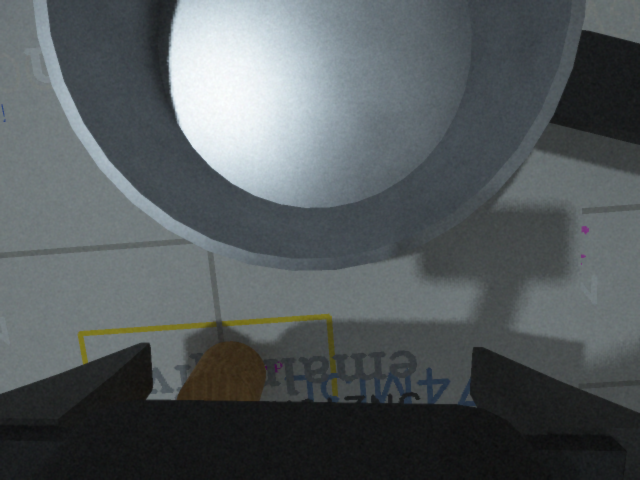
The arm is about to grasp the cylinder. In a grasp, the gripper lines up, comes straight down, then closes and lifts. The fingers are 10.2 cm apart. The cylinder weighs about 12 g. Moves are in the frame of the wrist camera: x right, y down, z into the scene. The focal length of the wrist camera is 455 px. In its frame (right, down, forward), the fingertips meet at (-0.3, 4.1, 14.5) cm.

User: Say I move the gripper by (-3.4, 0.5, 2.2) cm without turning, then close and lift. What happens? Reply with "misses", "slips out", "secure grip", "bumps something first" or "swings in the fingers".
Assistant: slips out

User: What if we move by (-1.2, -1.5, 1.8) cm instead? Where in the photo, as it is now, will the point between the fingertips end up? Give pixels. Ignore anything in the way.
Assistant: (277, 311)

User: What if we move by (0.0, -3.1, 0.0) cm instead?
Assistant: (310, 271)

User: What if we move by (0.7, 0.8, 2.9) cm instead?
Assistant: (329, 368)
